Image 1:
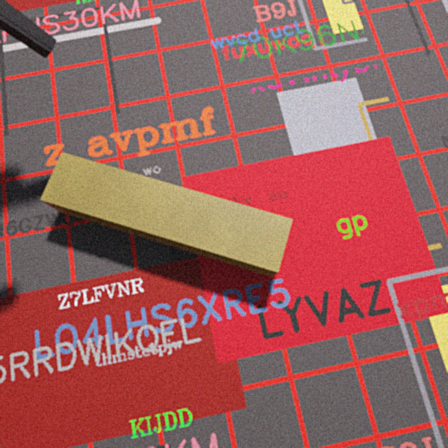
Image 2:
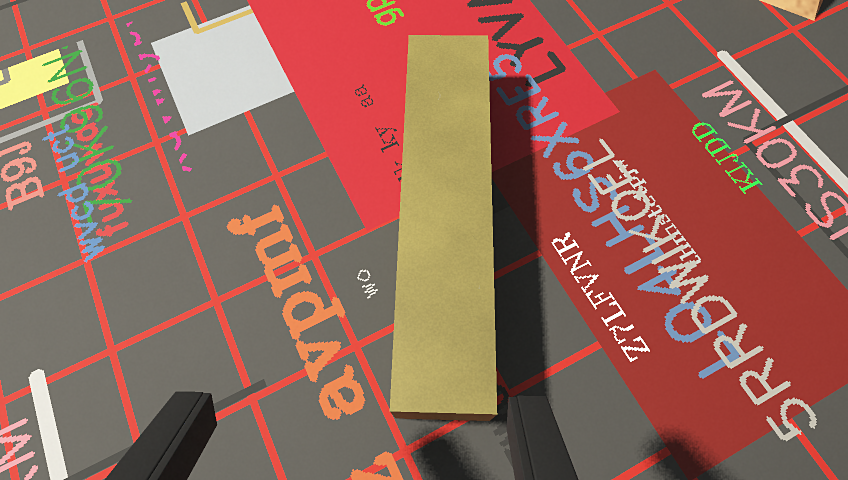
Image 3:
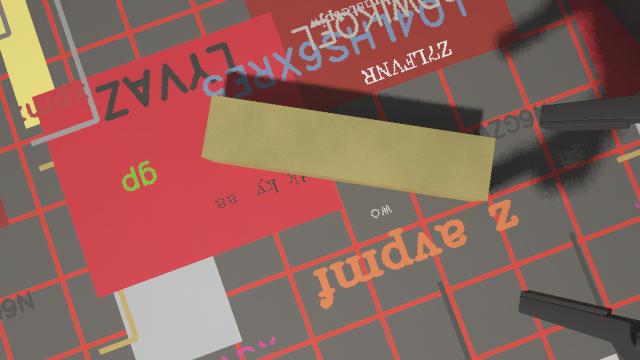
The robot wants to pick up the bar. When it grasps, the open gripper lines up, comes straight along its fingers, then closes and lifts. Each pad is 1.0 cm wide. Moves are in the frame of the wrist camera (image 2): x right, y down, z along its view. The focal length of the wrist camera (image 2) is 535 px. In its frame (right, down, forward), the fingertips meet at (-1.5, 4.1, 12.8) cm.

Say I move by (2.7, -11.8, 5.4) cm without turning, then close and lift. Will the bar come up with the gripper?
No.

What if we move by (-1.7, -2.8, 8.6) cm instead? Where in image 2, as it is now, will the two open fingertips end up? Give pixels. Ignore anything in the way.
(257, 271) and (431, 272)

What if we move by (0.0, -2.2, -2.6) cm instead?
(162, 337) and (528, 341)

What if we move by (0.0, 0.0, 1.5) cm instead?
(237, 390) and (498, 393)

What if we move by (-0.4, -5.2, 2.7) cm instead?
(237, 199) and (477, 199)

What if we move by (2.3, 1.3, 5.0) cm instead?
(341, 401) and (552, 404)

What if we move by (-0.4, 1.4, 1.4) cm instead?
(219, 445) and (481, 449)

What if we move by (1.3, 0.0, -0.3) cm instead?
(267, 411) and (566, 415)
